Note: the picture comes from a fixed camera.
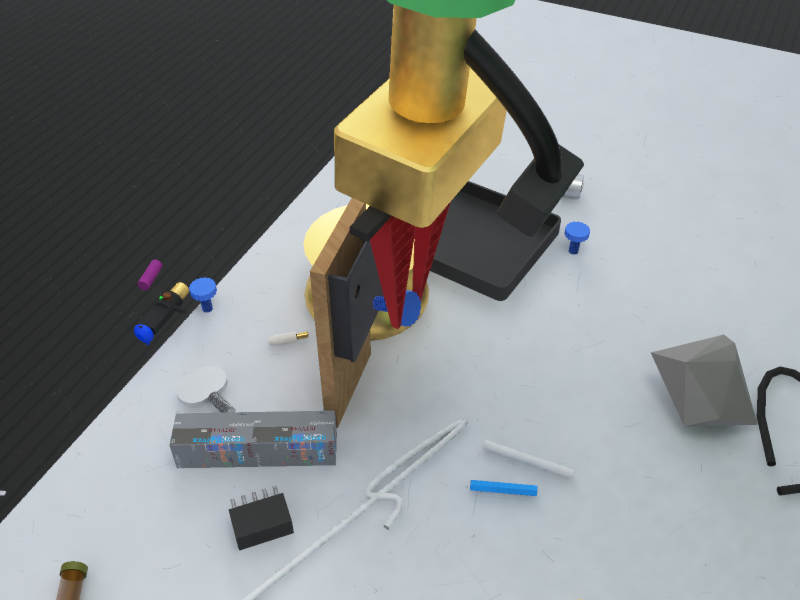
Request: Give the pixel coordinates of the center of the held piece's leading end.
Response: (377, 302)
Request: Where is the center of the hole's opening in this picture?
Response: (357, 291)
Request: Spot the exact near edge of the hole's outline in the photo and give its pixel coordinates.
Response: (355, 291)
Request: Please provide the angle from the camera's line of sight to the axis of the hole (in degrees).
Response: 75°
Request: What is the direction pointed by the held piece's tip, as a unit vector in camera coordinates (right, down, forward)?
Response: [-0.75, -0.14, 0.65]
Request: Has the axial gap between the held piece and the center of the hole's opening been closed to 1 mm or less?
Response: No
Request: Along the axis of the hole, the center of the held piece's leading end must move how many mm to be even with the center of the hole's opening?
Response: 18.6 mm
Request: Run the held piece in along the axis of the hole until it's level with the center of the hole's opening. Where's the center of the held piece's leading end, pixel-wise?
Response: (351, 297)
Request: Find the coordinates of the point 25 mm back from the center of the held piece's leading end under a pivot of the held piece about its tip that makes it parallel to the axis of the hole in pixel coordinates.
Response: (412, 310)
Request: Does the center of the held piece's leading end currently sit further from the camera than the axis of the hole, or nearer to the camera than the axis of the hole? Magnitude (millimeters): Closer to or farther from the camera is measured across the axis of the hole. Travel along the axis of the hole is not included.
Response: Hard to tell from this view: probably between 14.0 mm nearer and 3.0 mm nearer. I'd look again from closer, or from another side.
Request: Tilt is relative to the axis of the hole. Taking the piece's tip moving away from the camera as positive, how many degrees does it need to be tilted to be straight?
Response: -28°
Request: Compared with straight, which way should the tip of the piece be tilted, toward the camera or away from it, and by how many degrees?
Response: Toward the camera, 28°
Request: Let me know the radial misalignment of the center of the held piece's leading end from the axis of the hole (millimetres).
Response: 12.4 mm
